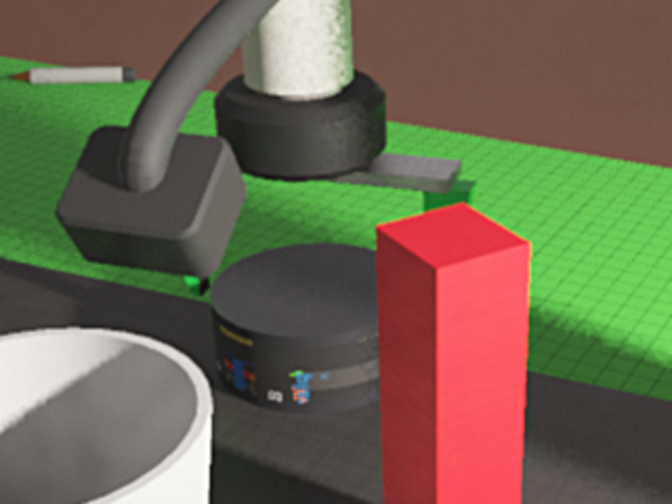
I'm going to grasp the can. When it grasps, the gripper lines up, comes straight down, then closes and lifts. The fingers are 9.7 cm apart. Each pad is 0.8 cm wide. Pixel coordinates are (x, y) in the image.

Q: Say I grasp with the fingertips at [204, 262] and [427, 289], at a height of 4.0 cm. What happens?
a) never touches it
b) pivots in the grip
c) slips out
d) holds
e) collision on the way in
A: a
